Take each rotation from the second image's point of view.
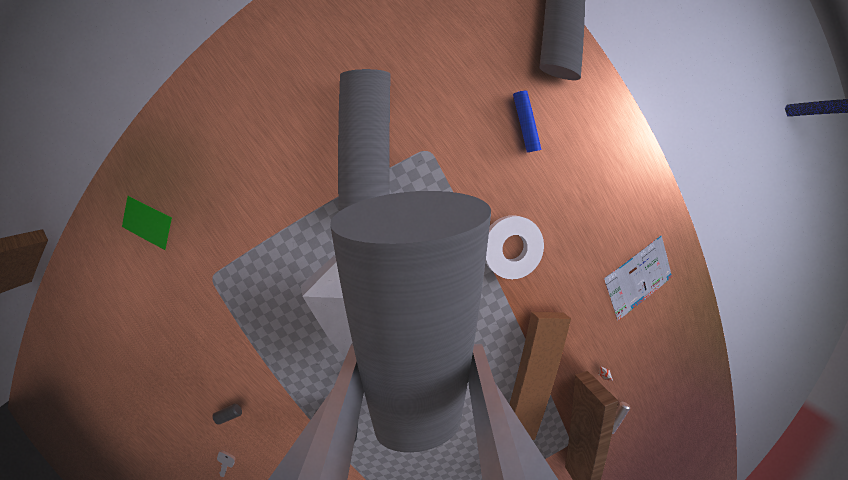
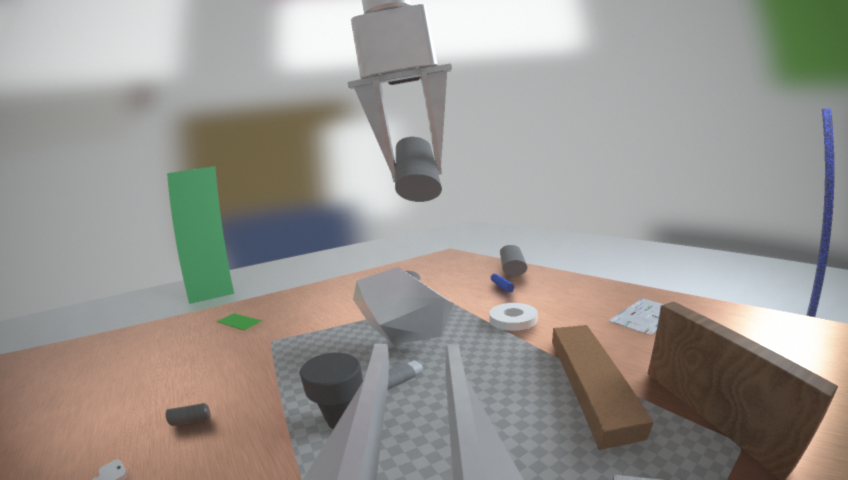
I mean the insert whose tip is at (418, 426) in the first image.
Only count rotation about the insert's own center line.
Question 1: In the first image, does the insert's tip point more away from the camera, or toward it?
away

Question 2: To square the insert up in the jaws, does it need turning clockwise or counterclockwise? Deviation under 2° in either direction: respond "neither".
counterclockwise

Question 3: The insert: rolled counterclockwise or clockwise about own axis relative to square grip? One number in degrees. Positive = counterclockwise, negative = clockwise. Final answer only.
-15
